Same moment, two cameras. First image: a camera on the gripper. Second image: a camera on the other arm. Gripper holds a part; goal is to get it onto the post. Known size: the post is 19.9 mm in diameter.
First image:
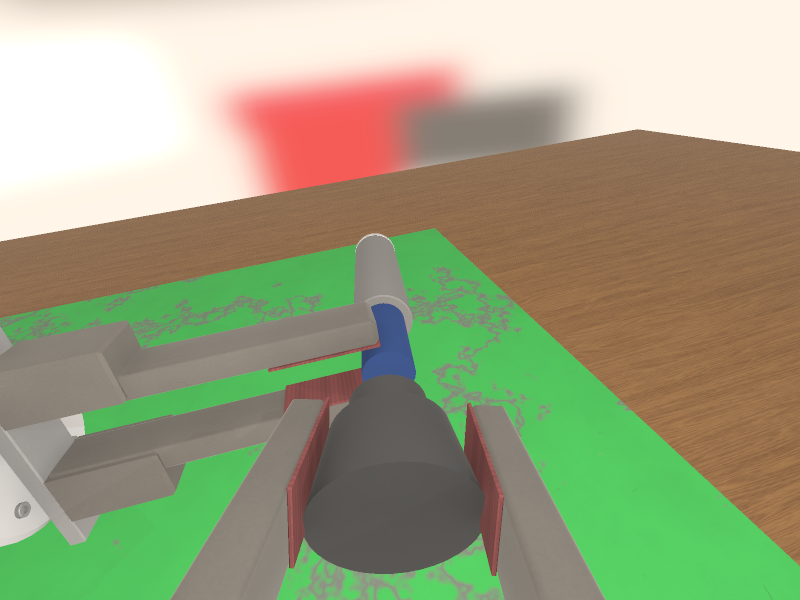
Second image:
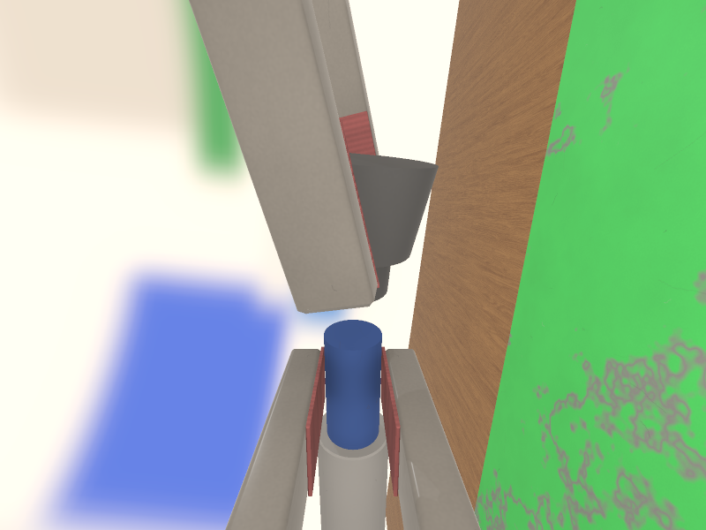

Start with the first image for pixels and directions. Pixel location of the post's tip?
(389, 374)

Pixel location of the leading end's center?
(387, 404)

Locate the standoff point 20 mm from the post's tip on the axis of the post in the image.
(393, 411)

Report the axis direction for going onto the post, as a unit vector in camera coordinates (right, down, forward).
[-0.09, -0.41, 0.91]

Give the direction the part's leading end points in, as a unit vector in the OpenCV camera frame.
[-0.08, -0.49, 0.87]

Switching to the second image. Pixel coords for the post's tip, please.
(352, 333)

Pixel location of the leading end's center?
(348, 286)

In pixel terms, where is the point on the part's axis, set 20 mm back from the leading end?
(353, 225)

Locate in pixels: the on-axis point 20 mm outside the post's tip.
(352, 279)

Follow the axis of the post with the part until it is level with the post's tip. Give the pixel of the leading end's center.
(348, 335)

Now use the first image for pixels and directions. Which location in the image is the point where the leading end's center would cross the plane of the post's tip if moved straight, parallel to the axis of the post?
(384, 371)

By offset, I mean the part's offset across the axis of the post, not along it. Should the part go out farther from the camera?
Yes

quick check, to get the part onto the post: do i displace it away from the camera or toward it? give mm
away from the camera, 1.5 mm

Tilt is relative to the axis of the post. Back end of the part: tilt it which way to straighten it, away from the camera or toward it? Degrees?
Toward the camera, 5°

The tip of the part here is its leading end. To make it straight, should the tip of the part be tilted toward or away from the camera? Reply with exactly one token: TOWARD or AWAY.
AWAY

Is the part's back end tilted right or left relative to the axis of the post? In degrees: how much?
1° left
